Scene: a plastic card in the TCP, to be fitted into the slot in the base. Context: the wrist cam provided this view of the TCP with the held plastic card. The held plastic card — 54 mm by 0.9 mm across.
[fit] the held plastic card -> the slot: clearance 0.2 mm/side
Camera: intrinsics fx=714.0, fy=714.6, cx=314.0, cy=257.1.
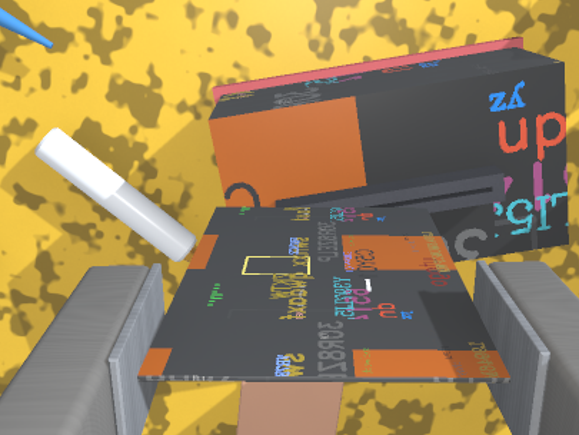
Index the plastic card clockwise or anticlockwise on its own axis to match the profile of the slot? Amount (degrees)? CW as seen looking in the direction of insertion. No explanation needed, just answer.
anticlockwise, 9°
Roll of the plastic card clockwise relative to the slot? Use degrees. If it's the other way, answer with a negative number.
9
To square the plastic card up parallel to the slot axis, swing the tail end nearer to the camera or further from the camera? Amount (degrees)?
further, 2°
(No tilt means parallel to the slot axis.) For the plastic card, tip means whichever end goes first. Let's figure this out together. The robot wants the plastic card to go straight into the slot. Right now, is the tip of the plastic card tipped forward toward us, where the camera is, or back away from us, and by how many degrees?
Back away from us, 2 degrees.
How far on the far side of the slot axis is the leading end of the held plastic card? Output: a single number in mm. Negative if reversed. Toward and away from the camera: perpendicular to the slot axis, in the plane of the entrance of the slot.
-6.4
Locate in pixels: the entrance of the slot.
(390, 205)
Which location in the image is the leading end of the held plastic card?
(321, 208)
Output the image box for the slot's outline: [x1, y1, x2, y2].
[292, 187, 488, 223]
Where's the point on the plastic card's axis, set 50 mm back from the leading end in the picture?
(322, 283)
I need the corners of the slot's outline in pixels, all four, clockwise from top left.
(292, 218), (488, 187), (488, 192), (293, 223)
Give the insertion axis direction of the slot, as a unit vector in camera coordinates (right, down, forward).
[-0.04, -0.37, 0.93]
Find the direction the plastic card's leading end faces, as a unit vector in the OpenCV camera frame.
[0.01, -0.35, 0.94]
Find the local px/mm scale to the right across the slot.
3.8
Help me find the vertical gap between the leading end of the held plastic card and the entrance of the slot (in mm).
4.8 mm
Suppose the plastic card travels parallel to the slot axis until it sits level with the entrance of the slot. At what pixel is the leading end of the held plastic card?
(320, 203)
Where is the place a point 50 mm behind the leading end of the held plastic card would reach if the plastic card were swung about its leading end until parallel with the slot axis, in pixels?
(333, 287)
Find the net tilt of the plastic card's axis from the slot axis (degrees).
3°
